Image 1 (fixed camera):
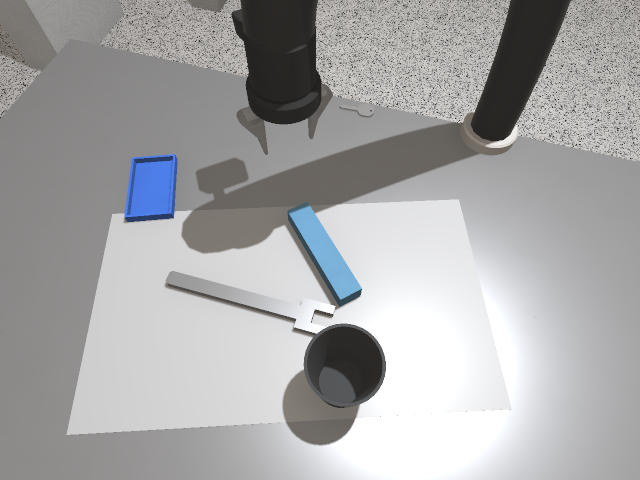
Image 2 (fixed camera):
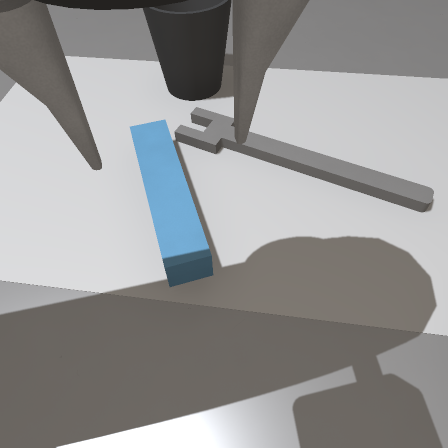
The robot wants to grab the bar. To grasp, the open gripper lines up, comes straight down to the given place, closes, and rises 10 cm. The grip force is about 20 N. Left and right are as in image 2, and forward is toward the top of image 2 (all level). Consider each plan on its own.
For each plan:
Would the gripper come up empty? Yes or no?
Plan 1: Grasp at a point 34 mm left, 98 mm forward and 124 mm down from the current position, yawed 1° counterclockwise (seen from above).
No
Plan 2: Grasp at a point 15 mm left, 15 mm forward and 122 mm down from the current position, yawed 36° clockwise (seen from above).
Yes
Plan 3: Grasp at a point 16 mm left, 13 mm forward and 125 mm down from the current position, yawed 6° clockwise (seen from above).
Yes
